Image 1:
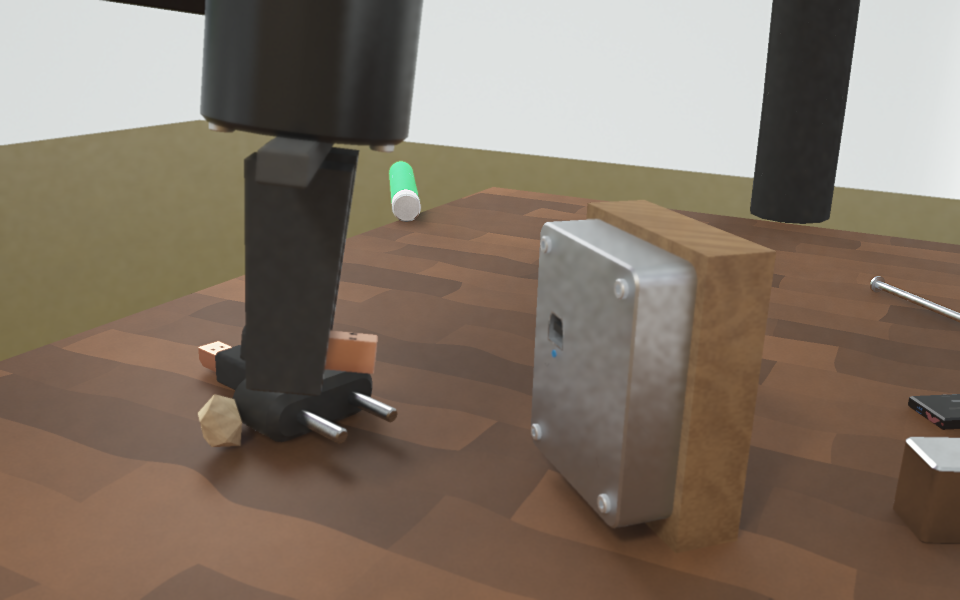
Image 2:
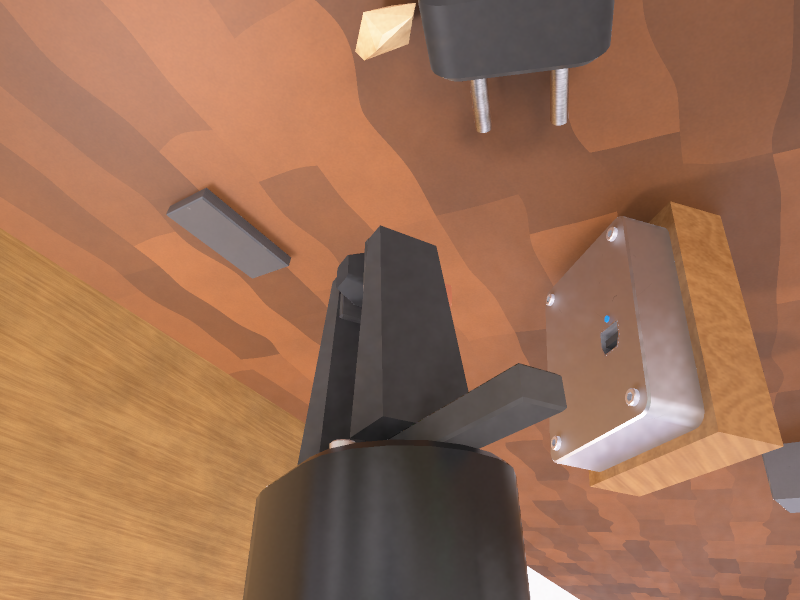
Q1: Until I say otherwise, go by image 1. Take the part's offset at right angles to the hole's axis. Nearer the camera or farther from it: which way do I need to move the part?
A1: Farther from it.

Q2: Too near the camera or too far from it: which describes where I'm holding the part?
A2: Too near the camera.

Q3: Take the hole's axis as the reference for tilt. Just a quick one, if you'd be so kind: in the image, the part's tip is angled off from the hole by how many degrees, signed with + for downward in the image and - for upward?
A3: +11.6°

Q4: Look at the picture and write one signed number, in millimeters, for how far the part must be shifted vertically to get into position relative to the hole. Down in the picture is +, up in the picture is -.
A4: -1.0 mm

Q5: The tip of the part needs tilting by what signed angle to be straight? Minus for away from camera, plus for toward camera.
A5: -12.2°
